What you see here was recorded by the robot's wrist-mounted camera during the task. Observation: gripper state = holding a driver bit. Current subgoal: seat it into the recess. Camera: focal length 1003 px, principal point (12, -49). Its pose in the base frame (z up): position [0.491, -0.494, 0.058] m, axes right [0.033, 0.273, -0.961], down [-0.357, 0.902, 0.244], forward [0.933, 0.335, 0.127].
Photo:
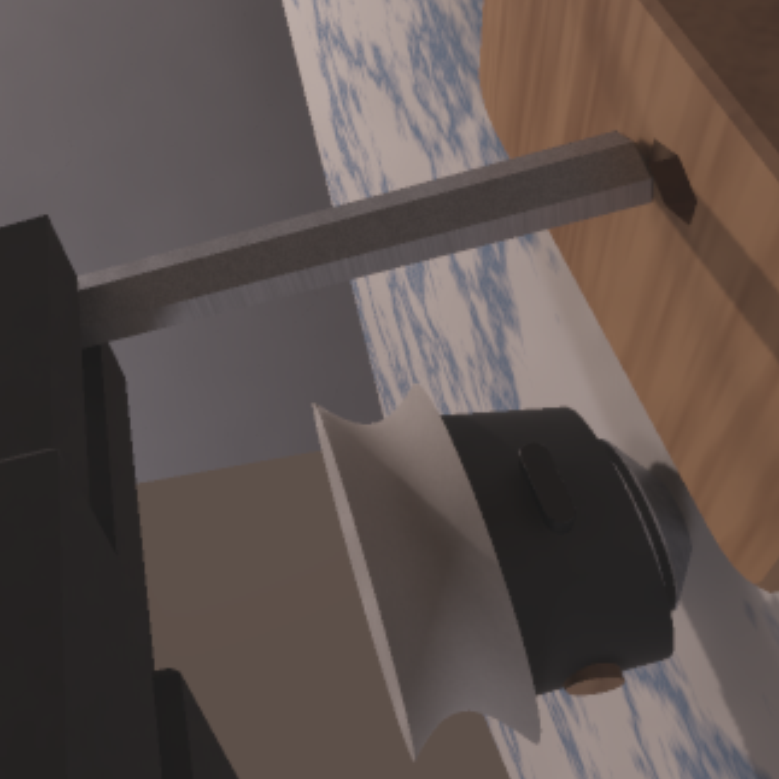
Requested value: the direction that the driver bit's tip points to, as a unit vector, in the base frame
[-0.02, -0.09, -1.00]
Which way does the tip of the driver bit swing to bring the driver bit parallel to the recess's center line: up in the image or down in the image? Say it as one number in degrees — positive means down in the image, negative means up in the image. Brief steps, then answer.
Tip at (638, 164)
50 mm back along its center line: (163, 290)
If it were straight, that would be at (153, 265)
The difference has a component of 26.1 px down in the image
At about 9.75 px/mm, that's 26.1 / 9.75 = 2.7 mm
Its back end leans asin(2.7 / 50) = 3° that way, so its tip points up in the image
So: 3
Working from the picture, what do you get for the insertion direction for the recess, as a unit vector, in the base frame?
[0.00, 0.00, -1.00]
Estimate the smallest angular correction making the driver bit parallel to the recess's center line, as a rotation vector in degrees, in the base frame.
[5, -1, 0]
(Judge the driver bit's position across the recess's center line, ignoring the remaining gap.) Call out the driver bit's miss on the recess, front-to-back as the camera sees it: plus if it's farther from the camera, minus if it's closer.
+3.9 mm
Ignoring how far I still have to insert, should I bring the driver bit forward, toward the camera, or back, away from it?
I should bring it forward.
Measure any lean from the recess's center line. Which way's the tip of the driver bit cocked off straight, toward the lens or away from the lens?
Toward
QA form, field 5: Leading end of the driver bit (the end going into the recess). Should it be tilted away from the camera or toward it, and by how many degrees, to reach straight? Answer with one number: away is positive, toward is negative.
4°
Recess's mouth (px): (671, 181)
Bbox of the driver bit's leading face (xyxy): [623, 135, 653, 194]
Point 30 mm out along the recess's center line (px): (359, 245)
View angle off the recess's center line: 68°
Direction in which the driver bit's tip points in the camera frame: [0.93, -0.31, -0.18]
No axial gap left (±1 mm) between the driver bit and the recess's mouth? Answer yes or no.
Yes
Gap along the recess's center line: 0.8 mm
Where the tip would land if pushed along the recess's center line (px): (646, 162)
